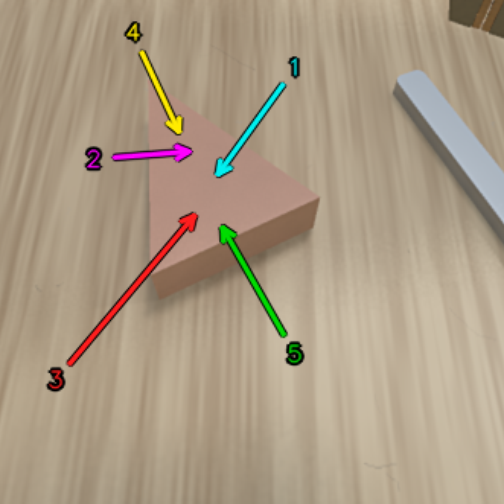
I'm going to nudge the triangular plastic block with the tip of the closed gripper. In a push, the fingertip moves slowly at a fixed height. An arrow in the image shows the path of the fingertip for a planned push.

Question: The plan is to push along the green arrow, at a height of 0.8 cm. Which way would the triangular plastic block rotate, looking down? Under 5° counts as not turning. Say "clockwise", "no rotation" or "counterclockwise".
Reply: no rotation
